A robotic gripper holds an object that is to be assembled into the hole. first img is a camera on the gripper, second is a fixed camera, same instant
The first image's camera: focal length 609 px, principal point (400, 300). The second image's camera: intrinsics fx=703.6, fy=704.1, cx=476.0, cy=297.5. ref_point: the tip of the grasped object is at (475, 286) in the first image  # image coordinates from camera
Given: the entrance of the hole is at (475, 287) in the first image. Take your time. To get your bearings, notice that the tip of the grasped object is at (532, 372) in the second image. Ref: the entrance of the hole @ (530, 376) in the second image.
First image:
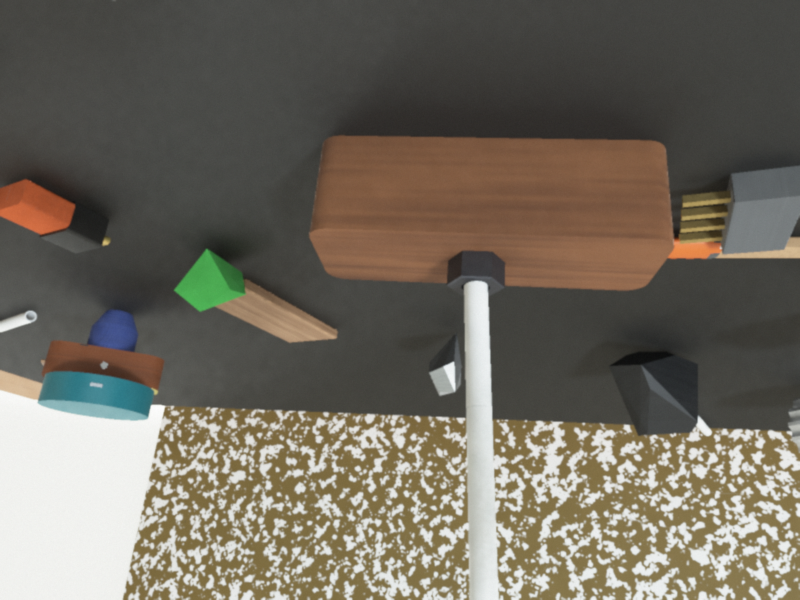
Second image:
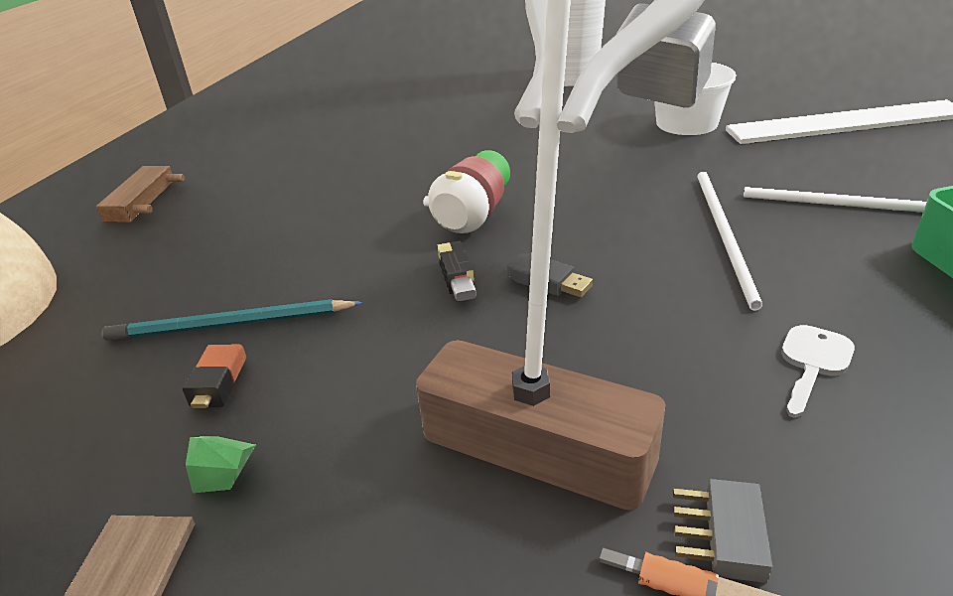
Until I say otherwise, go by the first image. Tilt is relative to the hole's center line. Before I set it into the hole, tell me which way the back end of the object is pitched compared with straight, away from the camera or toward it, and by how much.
Toward the camera by 3°
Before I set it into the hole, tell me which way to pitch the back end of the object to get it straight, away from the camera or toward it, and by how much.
Away from the camera by 3°
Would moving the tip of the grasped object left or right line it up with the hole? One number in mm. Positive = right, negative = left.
0
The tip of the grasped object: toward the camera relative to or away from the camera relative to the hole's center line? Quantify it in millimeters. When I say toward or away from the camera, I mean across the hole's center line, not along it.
2 mm toward
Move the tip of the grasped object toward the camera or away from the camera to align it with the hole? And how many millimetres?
2 mm away
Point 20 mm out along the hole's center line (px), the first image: (472, 359)
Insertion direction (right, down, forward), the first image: [0.08, -0.93, 0.35]
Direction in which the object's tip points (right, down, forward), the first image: [0.03, -0.91, 0.41]
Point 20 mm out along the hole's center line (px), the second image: (529, 334)
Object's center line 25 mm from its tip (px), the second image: (536, 319)
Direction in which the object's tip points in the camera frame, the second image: [-0.01, 0.82, 0.57]
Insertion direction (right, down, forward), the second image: [0.07, 0.81, 0.59]
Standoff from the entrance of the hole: 0 mm
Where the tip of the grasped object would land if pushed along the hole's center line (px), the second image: (532, 373)
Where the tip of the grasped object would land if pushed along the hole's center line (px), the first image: (475, 284)
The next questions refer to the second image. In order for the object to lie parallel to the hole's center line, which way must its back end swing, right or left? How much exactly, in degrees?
4° left
